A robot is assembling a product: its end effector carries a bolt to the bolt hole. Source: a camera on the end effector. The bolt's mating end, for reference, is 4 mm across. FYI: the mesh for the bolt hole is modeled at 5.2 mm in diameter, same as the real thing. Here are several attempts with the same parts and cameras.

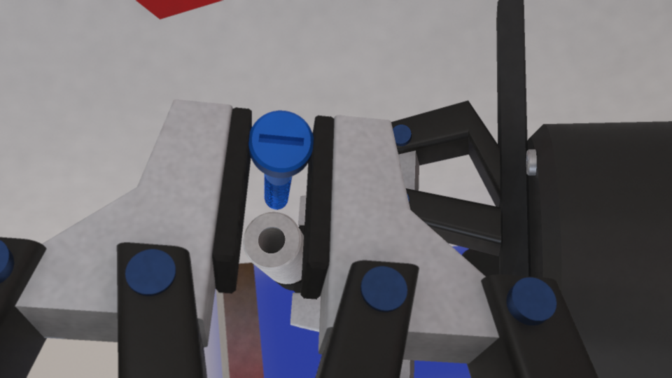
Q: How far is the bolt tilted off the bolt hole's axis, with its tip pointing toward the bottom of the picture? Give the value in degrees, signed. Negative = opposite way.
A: -3

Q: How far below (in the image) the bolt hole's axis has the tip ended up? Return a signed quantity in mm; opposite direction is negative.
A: -3.2
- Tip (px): (276, 198)

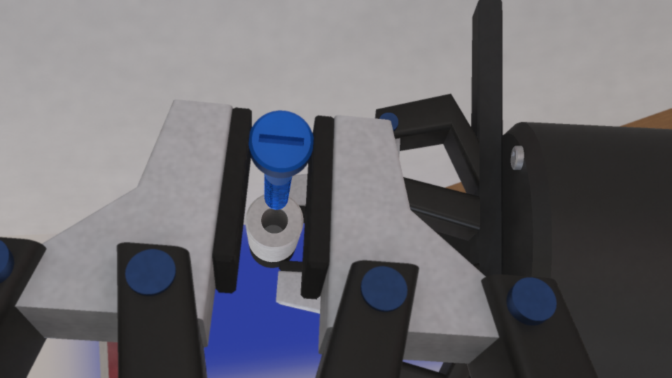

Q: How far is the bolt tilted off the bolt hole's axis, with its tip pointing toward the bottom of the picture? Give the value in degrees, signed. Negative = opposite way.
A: 0

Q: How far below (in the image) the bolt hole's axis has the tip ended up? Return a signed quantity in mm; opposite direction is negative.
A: 0.0
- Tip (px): (276, 198)

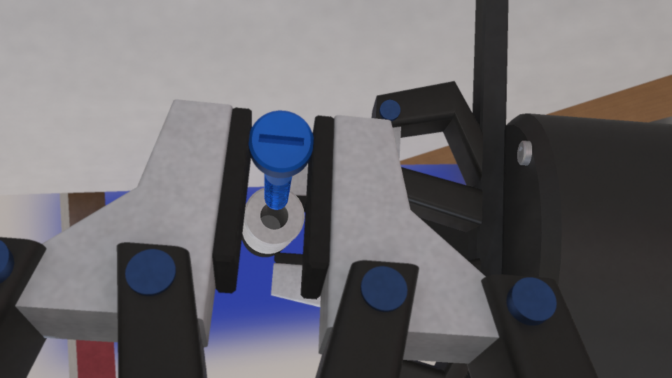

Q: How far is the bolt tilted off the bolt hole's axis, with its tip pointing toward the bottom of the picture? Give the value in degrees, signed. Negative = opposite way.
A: 4

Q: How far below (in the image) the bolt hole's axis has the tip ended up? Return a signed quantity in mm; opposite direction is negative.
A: -1.0
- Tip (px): (276, 198)

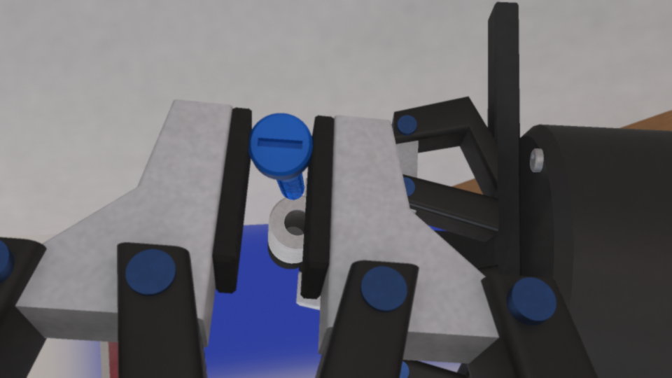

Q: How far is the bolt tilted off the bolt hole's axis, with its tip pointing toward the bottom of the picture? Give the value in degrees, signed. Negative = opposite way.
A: -4

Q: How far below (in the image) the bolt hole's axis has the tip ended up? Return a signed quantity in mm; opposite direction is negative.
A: -1.9
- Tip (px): (292, 188)
